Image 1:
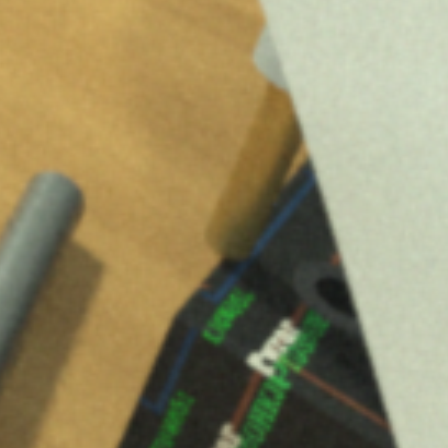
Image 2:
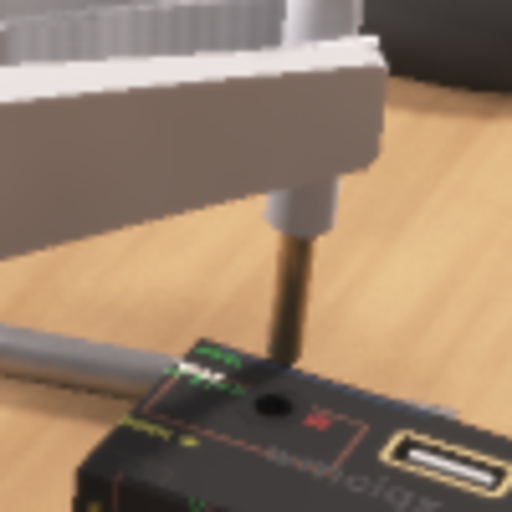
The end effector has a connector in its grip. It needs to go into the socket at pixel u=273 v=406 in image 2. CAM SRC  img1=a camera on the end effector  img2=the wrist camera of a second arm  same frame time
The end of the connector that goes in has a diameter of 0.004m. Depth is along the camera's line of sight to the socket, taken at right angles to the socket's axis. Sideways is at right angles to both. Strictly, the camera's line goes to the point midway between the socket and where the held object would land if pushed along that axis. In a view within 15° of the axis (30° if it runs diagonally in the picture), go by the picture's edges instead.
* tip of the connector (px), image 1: (225, 248)
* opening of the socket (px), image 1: (343, 297)
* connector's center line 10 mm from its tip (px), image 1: (267, 153)
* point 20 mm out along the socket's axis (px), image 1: (440, 100)
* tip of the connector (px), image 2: (283, 358)
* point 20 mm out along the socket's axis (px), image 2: (291, 248)
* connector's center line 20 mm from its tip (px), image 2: (301, 203)
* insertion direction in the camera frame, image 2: [-0.14, 0.84, 0.53]
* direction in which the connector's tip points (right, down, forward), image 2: [-0.14, 0.84, 0.53]
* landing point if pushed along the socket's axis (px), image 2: (283, 359)
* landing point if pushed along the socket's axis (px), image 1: (225, 249)
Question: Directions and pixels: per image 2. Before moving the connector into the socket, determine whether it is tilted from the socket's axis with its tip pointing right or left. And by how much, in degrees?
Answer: 0 degrees
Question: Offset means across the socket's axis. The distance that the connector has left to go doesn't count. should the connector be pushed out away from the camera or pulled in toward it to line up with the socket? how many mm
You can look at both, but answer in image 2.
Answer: pulled in toward the camera, 9.6 mm
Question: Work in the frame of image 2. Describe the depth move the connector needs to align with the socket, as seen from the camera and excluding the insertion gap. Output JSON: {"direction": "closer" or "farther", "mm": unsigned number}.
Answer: {"direction": "closer", "mm": 9.6}
